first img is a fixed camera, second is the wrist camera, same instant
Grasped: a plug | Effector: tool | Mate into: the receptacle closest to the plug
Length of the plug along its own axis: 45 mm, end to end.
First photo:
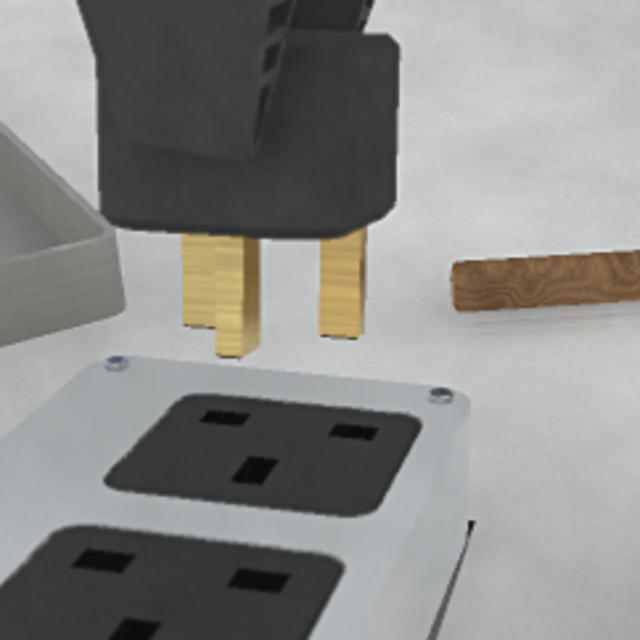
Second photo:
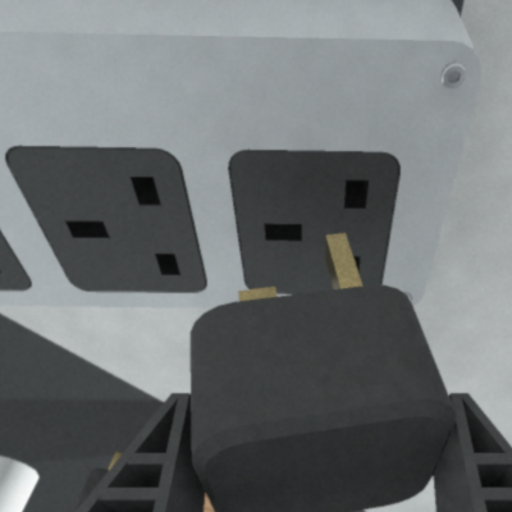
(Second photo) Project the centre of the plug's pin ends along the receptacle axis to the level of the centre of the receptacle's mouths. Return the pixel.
(294, 231)
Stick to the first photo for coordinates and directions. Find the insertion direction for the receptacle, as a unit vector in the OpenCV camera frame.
[-0.02, 0.91, 0.41]
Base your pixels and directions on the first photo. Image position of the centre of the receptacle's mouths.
(270, 449)
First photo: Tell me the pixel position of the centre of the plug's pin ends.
(254, 343)
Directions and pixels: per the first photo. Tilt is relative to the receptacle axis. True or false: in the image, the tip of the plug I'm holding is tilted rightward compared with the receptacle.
False
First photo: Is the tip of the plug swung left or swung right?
It's swung left.
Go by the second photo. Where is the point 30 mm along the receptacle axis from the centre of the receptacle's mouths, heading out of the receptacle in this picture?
(313, 325)
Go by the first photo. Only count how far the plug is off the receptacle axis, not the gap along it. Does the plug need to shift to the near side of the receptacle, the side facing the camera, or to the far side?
far
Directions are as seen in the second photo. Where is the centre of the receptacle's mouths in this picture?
(314, 232)
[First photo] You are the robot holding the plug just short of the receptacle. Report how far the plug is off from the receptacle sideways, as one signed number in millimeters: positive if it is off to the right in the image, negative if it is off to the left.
-2 mm
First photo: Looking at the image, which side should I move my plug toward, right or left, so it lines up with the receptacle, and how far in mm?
Right, 2 mm
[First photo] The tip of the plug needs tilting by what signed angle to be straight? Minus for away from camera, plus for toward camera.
-9.6°
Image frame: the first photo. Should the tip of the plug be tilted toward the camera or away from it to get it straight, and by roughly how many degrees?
Away from the camera, 9.6°
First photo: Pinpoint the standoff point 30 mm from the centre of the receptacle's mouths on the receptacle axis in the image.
(263, 268)
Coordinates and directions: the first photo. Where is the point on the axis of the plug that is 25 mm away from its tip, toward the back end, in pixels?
(254, 174)
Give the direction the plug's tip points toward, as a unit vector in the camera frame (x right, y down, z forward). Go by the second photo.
[-0.17, -0.78, 0.60]
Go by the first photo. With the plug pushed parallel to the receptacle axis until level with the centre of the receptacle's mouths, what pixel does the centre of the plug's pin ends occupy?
(259, 462)
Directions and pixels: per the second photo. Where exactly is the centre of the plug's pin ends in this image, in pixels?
(291, 289)
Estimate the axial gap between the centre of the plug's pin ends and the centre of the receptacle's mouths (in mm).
20 mm
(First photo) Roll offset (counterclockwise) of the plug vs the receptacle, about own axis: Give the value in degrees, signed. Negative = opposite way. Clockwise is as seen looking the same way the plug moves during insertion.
1.0
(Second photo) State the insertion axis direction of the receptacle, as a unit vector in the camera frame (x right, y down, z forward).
[0.00, -0.80, 0.60]
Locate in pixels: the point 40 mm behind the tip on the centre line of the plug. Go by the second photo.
(323, 451)
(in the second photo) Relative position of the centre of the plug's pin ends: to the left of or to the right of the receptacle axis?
Left
